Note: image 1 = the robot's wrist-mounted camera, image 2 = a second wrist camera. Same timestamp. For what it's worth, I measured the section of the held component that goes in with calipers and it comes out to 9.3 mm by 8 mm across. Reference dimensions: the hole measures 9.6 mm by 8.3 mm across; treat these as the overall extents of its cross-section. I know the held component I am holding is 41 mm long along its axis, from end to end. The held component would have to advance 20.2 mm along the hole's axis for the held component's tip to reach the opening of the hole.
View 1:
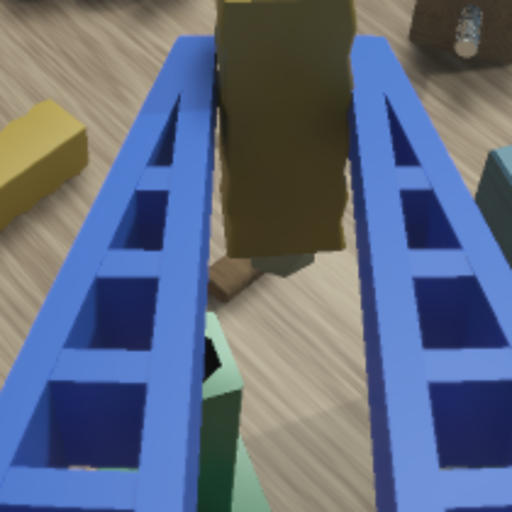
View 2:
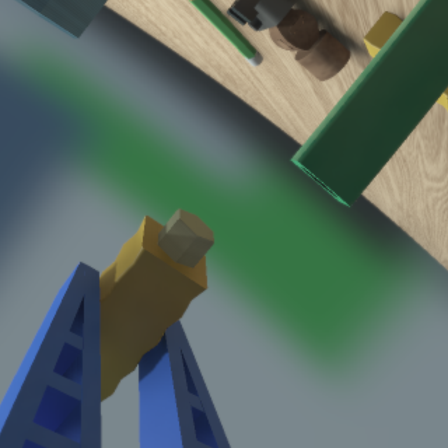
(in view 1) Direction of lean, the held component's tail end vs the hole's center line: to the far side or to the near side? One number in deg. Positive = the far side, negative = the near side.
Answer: 10
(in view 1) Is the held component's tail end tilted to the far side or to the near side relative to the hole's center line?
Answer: far side
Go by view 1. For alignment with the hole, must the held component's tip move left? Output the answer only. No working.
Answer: yes
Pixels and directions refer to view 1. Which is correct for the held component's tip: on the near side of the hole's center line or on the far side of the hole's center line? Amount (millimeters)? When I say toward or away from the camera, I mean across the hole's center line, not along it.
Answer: far side, 4 mm
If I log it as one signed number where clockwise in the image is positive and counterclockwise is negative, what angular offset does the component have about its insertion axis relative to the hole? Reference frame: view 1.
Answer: 15°
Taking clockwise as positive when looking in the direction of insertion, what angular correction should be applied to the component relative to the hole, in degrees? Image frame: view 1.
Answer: -15°
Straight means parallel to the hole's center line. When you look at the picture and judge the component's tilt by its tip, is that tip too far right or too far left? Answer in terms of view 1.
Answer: The tip is too far right.
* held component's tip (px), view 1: (280, 254)
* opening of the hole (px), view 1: (188, 359)
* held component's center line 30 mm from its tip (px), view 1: (281, 55)
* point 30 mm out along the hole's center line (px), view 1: (190, 228)
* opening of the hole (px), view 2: (319, 182)
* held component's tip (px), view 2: (196, 225)
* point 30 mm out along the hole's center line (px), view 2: (214, 307)
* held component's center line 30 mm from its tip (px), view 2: (106, 334)
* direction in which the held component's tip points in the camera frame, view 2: [0.55, -0.67, -0.50]
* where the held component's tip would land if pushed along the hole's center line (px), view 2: (267, 138)
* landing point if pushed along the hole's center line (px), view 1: (269, 338)
